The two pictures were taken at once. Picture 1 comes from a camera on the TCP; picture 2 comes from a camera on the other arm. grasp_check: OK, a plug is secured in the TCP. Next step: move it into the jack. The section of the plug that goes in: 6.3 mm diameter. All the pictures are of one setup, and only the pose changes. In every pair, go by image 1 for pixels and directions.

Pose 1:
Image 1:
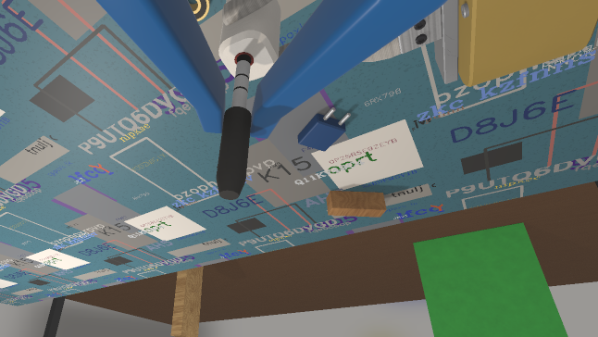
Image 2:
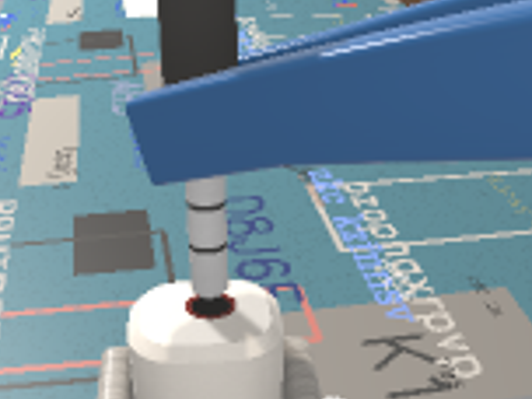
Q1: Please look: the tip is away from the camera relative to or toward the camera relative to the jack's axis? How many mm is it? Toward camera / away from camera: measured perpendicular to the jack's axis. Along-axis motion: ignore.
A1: 0.0 mm

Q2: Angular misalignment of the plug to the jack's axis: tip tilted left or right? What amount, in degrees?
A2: 0 deg

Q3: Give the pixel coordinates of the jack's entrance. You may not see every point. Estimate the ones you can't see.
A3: (244, 60)

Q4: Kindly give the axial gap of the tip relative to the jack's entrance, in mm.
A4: 2.7

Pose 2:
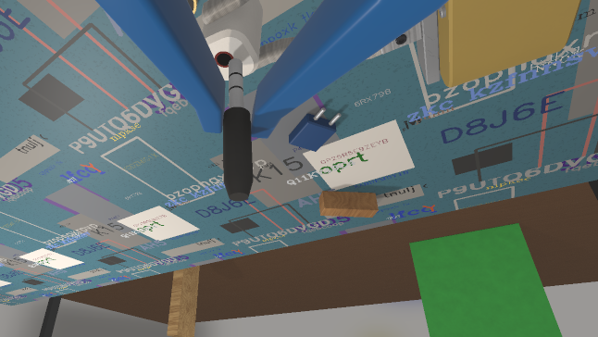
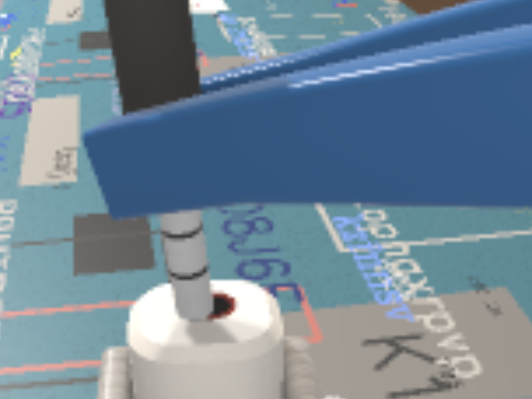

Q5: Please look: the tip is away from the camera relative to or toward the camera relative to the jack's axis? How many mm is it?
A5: 0.6 mm toward

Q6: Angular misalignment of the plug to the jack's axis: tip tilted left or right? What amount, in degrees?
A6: 6 deg left

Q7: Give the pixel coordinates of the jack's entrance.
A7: (224, 59)

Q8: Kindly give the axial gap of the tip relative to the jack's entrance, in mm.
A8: 1.4

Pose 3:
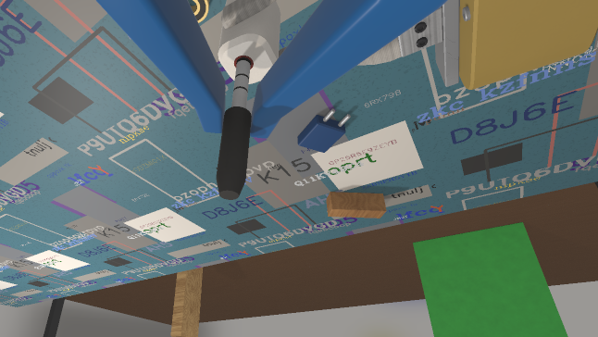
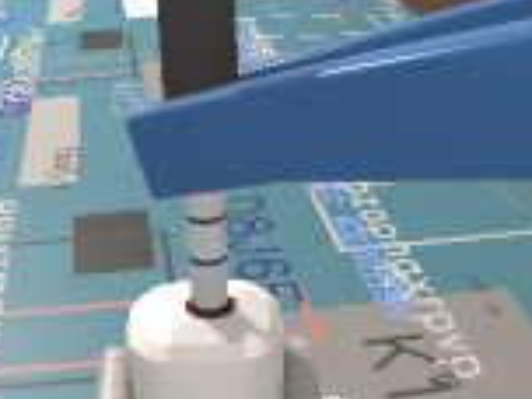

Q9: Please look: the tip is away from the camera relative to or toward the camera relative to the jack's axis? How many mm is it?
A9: 0.2 mm away

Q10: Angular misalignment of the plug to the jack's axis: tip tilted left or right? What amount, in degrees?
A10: 0 deg

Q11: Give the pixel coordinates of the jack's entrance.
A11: (243, 63)

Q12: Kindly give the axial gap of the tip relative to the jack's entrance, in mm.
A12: 0.4

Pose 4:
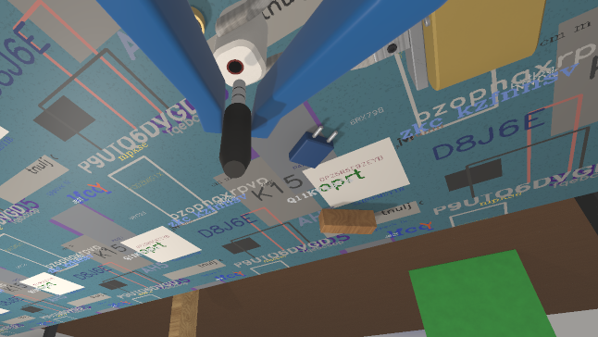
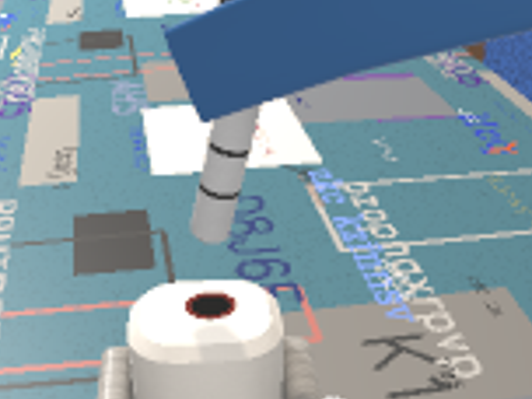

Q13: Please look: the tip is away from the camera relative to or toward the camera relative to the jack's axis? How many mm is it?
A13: 2.2 mm toward

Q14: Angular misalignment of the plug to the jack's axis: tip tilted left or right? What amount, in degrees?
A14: 1 deg left

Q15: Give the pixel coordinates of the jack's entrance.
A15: (235, 67)

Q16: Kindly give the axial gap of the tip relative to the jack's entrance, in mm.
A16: 15.3

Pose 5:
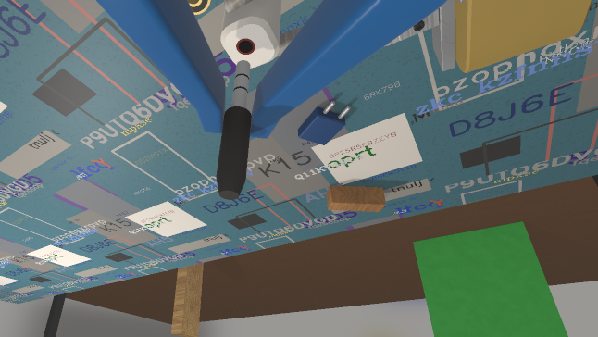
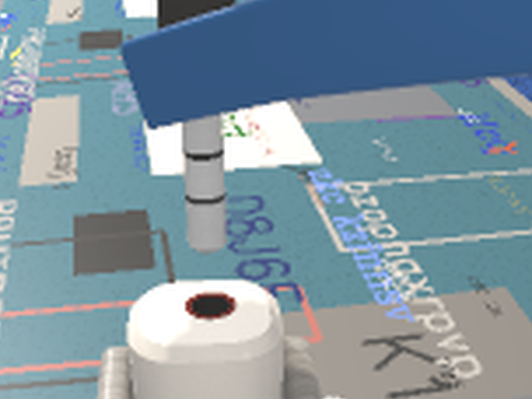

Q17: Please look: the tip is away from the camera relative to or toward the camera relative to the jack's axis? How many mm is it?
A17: 0.1 mm away

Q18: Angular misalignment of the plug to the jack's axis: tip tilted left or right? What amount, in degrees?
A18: 0 deg

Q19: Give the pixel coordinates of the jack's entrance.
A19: (245, 46)

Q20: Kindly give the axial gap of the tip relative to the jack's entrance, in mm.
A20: 11.3
